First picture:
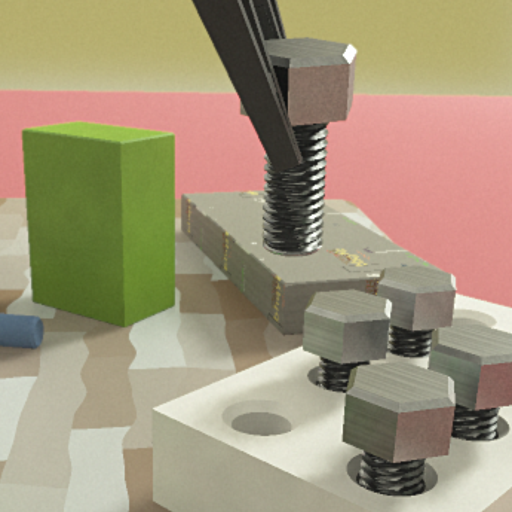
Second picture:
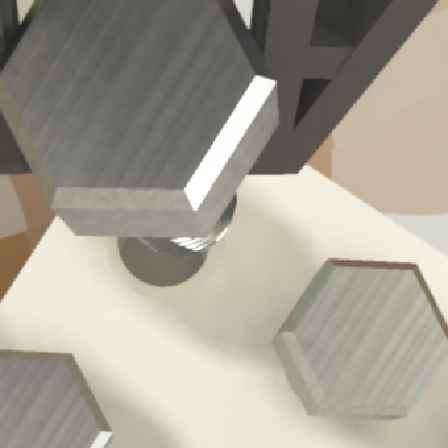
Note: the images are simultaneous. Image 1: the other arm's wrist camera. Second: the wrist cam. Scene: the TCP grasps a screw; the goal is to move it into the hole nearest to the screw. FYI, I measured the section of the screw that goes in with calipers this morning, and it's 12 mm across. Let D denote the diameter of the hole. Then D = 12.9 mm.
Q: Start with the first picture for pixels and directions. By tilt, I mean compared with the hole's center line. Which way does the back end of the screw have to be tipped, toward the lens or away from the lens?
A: Away from the lens
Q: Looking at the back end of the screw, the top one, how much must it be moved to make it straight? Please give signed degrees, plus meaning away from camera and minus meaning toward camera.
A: +8.4°
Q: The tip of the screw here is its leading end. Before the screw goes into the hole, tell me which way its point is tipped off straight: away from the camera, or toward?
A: Away
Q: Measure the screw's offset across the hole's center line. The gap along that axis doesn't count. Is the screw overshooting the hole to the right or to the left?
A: right
